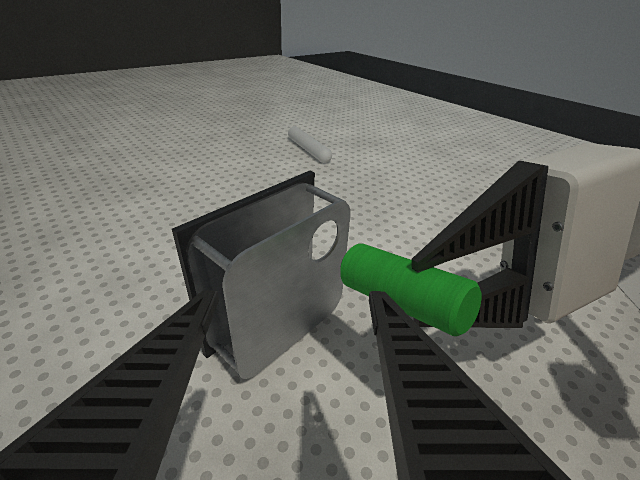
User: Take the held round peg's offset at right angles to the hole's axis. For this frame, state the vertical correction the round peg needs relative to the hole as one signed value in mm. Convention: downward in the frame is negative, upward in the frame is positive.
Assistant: +3.1 mm
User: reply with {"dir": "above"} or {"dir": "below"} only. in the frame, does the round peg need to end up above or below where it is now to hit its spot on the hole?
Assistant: {"dir": "above"}
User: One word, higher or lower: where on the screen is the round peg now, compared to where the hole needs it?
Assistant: lower
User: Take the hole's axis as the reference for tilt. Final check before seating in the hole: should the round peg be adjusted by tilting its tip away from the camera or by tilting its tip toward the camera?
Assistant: It should be adjusted by tilting its tip 13.9° toward the camera.
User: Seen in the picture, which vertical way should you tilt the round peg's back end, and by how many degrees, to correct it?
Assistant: Down, 6.8°
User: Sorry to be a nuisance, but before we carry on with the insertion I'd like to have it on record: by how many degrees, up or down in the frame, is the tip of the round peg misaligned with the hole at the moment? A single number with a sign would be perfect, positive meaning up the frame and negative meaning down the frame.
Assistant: -6.8°
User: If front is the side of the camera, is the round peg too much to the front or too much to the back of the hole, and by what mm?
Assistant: Too much to the front, 3.8 mm.
